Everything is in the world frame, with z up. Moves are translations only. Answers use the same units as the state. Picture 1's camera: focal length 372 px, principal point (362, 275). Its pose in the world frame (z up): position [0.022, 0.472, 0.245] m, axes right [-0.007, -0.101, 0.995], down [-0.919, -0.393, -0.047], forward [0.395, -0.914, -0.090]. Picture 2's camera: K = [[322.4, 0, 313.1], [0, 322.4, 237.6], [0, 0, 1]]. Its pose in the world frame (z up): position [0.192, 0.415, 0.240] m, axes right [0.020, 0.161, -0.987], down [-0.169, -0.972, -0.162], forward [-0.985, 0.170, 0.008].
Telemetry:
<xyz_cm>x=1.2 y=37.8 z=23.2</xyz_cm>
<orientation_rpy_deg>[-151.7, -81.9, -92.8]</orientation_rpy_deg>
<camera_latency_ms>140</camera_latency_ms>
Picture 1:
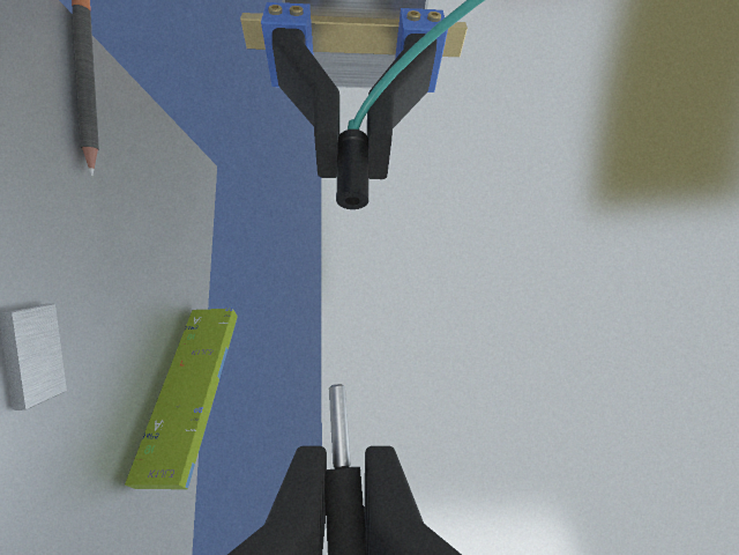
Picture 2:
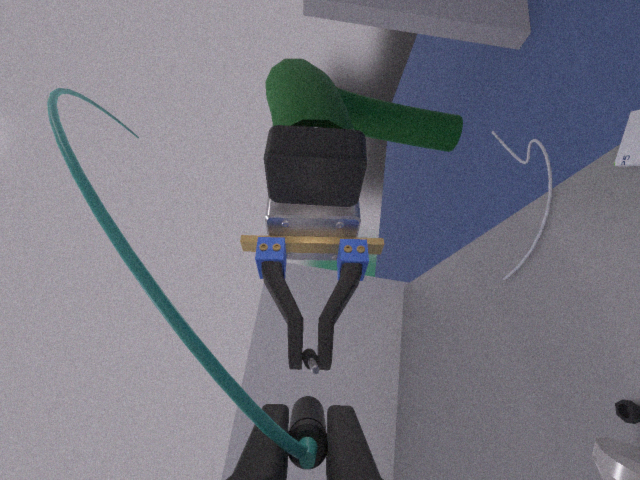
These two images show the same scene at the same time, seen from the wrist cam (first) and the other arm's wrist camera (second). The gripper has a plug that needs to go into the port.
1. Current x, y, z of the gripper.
x=1.2 y=37.8 z=23.2

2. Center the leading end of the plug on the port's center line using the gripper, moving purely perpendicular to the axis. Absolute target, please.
x=1.2 y=37.6 z=23.5
